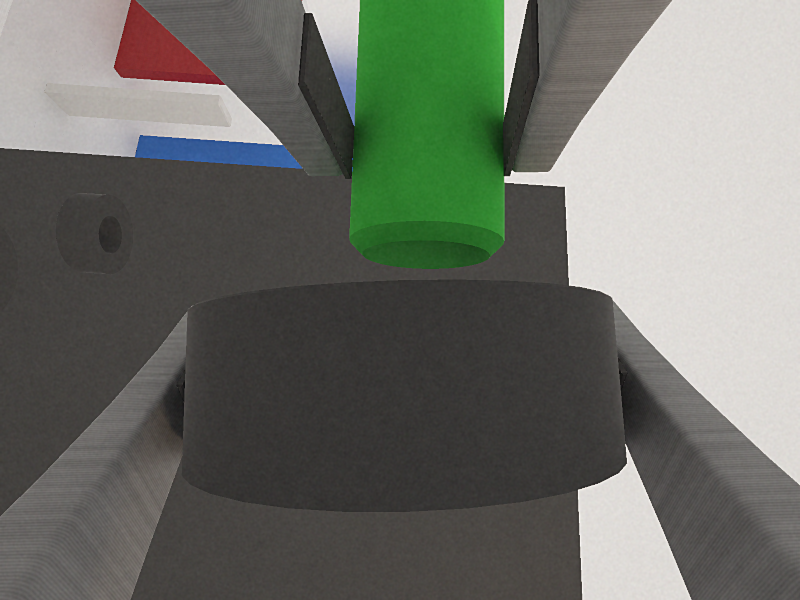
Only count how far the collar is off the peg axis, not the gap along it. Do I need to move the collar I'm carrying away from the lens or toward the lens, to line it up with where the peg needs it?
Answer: I need to move it toward the lens.
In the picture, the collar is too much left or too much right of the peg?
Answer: Too much left
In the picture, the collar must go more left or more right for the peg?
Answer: More right
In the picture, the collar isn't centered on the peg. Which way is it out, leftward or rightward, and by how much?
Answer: Leftward, 3.8 mm
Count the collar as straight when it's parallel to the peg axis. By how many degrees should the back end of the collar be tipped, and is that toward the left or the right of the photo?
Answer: 3°, toward the left.
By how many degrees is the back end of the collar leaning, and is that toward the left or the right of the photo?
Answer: 3°, toward the right.
